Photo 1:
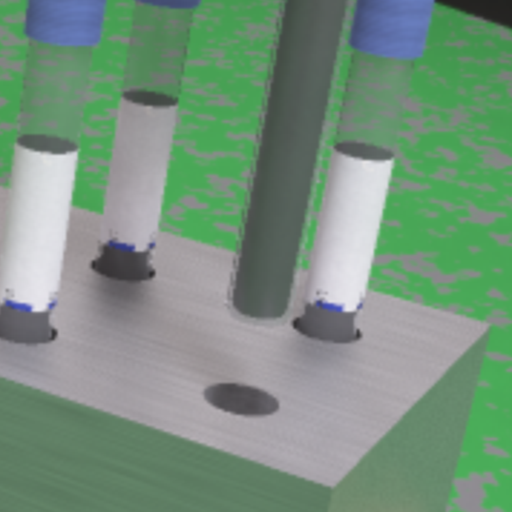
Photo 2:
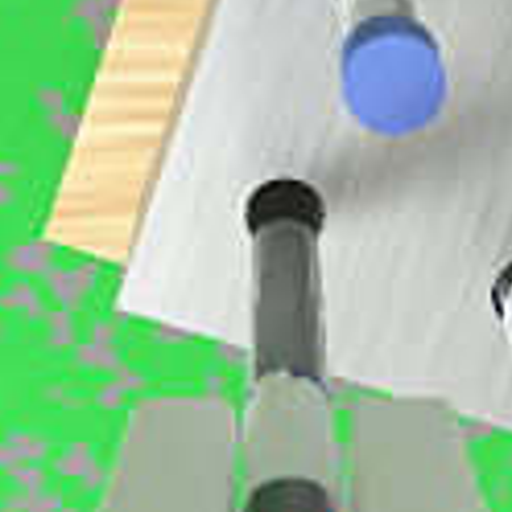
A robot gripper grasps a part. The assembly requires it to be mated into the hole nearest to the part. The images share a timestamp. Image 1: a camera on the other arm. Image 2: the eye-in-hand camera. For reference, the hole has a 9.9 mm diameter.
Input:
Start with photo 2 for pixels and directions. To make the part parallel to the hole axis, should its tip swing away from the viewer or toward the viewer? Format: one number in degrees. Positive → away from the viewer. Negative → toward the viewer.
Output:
0
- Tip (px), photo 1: (257, 315)
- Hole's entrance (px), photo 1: (241, 399)
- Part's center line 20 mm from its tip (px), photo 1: (285, 165)
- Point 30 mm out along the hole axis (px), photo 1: (283, 179)
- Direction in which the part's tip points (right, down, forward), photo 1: [-0.09, 0.91, 0.40]
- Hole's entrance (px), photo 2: (284, 215)
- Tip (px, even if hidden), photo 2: (285, 249)
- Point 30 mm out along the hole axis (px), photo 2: (284, 307)
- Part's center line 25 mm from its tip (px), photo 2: (286, 331)
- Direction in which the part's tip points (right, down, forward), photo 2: [-0.01, -0.23, 0.97]
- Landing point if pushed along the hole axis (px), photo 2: (285, 215)
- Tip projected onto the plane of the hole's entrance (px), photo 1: (241, 399)

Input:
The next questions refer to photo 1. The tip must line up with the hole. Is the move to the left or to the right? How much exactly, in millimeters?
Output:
0.0 mm
